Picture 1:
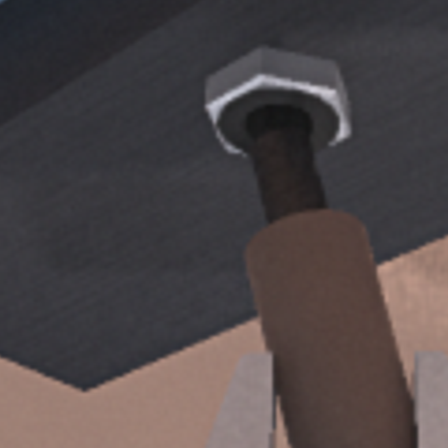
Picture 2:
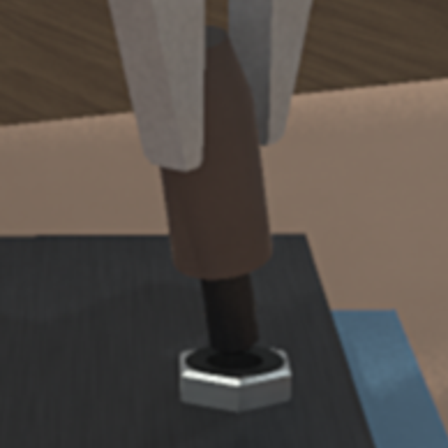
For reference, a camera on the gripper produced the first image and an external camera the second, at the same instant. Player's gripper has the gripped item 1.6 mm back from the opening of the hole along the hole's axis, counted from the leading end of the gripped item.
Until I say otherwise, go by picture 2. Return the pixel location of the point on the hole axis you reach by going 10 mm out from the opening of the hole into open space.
(235, 271)
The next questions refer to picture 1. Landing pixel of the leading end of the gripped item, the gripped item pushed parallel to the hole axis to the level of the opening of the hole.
(278, 124)
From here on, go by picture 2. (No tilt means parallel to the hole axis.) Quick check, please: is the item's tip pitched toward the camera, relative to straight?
No
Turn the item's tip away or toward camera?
toward
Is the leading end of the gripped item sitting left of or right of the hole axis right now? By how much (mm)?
0.0 mm
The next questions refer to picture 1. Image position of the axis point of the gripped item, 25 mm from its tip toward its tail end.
(342, 390)
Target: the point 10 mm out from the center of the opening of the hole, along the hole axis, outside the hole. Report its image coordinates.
(277, 222)
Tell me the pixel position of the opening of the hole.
(278, 124)
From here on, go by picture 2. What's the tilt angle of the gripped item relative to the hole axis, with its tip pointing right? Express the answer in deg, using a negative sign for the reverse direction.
7
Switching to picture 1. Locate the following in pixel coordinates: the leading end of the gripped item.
(278, 140)
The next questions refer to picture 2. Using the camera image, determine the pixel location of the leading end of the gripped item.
(235, 346)
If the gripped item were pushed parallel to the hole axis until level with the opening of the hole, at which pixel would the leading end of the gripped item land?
(234, 361)
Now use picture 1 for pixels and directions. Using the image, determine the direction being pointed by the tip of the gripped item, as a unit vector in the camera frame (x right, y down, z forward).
[-0.22, -0.90, 0.38]
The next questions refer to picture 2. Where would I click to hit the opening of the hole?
(234, 361)
